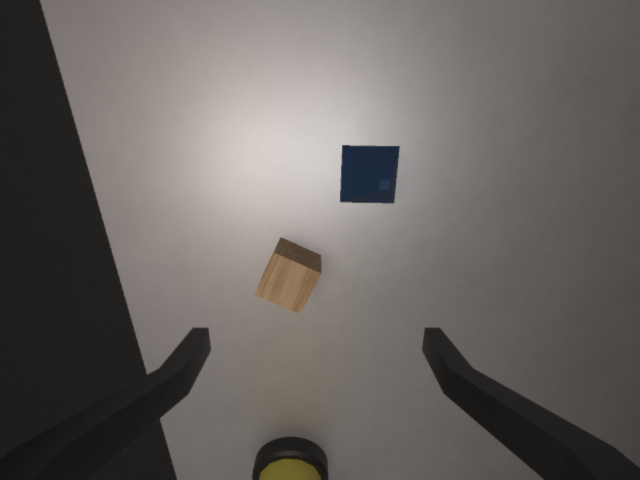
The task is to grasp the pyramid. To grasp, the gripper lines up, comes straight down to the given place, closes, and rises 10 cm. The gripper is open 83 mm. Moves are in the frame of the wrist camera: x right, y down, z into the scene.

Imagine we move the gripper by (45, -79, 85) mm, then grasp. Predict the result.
It's held firmly, and lifts cleanly.

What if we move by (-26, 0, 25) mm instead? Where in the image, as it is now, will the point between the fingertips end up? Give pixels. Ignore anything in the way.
(261, 321)

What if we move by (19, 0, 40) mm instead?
(354, 313)

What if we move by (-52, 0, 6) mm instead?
(190, 334)

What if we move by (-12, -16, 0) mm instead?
(285, 298)
